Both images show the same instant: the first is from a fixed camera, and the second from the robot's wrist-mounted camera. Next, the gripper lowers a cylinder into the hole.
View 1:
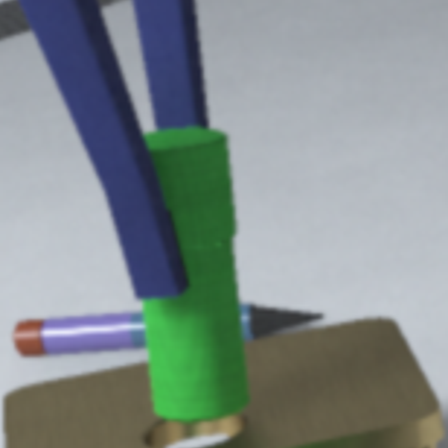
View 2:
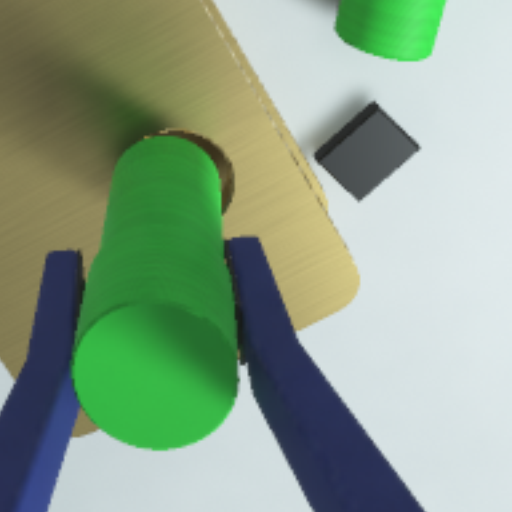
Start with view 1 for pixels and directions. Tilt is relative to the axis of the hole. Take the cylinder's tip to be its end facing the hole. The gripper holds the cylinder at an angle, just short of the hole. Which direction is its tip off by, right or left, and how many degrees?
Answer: Left, 5 degrees

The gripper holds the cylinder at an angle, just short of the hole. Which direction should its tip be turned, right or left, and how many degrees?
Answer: Right, 5 degrees

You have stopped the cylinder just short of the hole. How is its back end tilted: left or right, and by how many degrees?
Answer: Right, 5°

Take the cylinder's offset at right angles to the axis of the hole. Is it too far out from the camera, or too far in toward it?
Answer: Too far out from the camera, 1.2 mm.

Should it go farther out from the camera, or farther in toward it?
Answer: Farther in toward the camera, 1.2 mm.

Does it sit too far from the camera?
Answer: Yes.

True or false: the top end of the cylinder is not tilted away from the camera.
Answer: False

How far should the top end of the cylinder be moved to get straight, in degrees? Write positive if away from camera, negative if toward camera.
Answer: -3°

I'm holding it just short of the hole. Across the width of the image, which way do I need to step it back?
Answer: To the left.

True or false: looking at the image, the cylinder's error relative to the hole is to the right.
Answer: True

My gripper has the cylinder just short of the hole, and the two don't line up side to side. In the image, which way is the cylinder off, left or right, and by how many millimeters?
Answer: Right, 2.9 mm
